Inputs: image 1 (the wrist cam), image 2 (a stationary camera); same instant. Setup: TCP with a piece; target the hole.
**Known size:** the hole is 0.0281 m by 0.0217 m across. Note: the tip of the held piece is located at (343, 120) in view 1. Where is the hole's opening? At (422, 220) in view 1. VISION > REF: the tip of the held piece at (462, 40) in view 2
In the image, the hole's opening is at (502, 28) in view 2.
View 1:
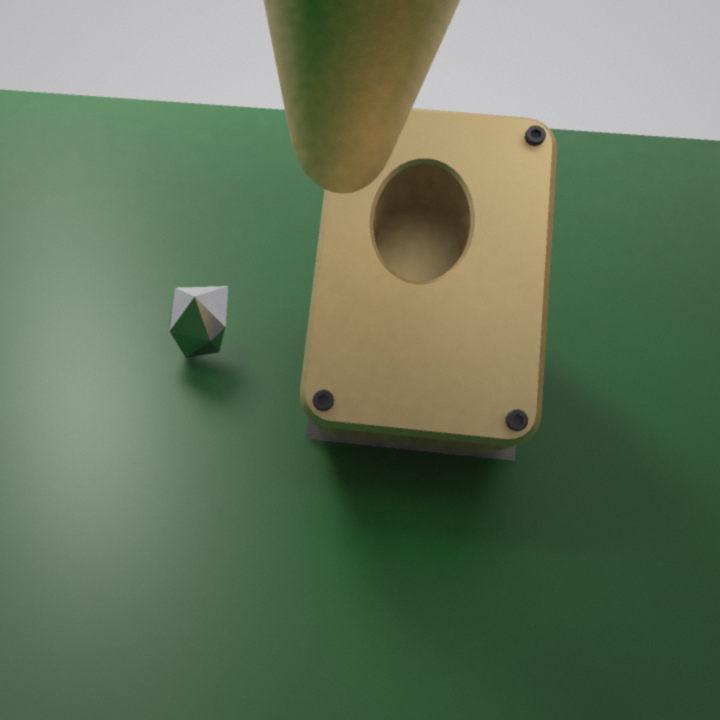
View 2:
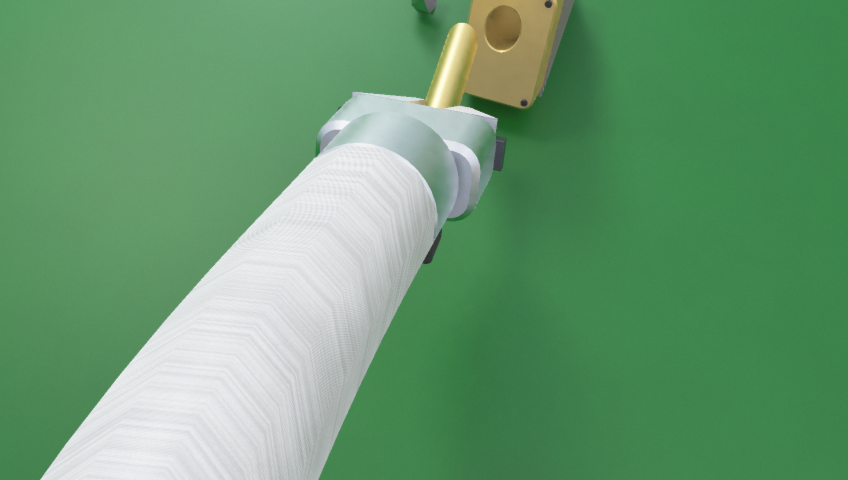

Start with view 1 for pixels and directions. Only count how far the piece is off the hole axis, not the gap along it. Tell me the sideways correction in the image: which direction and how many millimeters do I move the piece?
Right, 15.8 mm

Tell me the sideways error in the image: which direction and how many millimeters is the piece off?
Left, 15.8 mm

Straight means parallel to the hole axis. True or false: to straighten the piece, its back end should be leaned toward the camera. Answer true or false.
false

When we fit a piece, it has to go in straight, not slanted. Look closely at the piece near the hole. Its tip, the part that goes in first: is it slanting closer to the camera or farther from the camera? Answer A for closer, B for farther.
B

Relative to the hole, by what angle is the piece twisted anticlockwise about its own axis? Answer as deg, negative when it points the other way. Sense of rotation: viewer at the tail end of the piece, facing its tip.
5.3

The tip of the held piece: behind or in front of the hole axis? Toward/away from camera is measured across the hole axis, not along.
behind

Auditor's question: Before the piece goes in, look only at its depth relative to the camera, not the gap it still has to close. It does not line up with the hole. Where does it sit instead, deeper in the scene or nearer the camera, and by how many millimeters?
Deeper in the scene, 1.8 mm

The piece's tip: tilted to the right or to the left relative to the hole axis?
left

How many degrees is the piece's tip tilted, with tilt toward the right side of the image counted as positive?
-5.1°

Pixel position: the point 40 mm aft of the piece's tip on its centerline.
(353, 22)

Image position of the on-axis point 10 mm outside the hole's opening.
(425, 202)

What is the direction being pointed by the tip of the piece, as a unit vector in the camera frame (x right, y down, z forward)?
[-0.06, -0.07, 1.00]

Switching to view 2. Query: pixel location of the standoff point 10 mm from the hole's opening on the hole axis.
(499, 33)

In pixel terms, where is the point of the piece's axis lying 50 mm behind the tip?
(447, 89)

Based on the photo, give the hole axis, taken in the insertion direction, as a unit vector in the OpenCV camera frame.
[0.27, -0.45, 0.85]

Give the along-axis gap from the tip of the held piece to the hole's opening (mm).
39.0 mm

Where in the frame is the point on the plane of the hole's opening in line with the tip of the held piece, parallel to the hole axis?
(477, 21)

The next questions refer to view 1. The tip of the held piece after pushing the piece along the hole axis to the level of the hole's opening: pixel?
(351, 211)

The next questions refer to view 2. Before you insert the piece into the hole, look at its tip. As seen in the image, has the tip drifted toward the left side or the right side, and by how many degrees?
The left side, 3.4 degrees

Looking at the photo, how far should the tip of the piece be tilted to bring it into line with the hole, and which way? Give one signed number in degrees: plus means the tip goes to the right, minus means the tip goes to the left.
3.4°
